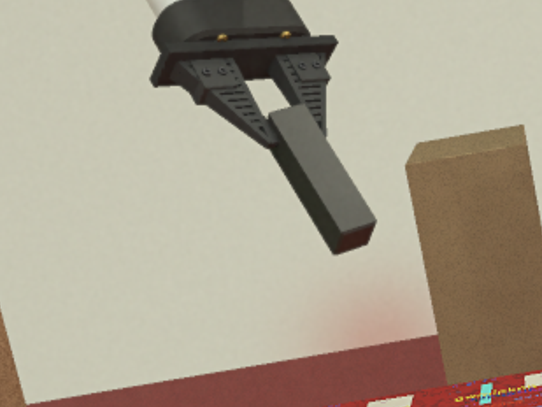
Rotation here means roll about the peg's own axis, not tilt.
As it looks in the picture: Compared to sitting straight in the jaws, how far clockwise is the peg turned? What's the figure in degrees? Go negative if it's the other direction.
-13
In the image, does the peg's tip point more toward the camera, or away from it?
toward
